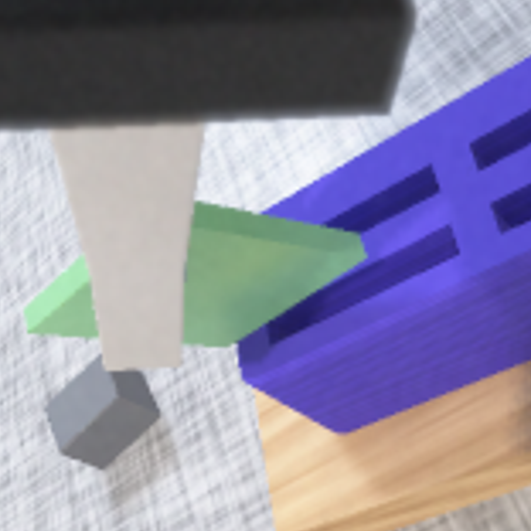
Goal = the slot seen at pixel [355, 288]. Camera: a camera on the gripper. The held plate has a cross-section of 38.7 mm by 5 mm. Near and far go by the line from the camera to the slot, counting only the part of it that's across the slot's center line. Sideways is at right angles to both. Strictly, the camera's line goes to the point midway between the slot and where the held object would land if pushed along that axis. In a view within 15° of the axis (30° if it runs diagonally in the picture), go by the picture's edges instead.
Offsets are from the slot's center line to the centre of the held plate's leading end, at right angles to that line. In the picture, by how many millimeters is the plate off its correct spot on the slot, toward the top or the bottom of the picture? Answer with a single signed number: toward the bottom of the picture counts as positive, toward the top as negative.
+8.6 mm

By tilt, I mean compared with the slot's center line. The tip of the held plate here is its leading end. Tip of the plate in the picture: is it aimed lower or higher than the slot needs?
higher

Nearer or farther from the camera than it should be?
farther

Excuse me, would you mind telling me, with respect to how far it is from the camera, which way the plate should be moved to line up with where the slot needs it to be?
Nearer the camera

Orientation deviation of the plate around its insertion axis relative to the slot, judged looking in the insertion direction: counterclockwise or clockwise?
clockwise

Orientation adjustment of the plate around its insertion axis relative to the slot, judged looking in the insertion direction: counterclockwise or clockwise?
counterclockwise
